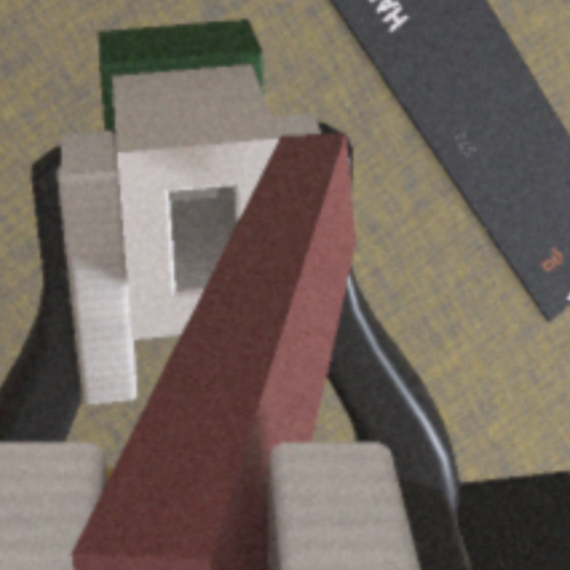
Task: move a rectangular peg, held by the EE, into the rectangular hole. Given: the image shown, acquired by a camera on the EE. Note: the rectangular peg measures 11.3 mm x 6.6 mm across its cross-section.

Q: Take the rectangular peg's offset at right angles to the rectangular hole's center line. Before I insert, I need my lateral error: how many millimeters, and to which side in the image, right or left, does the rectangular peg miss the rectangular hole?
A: 13 mm, right
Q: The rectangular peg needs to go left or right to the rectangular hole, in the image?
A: Left
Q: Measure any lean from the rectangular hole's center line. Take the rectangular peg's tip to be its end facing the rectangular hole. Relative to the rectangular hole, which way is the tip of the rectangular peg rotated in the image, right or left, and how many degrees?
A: Right, 15 degrees
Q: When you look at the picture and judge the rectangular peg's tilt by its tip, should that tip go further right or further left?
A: The tip should go further left.
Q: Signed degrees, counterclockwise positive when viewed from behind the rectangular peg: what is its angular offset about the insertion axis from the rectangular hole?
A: +3
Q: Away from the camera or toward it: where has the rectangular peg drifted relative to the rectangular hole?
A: Toward it
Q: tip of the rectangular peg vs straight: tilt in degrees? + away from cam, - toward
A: +11°
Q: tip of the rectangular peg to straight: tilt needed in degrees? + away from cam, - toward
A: -11°
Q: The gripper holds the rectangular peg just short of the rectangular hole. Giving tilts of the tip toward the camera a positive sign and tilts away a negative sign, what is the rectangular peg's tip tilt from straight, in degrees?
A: -11°
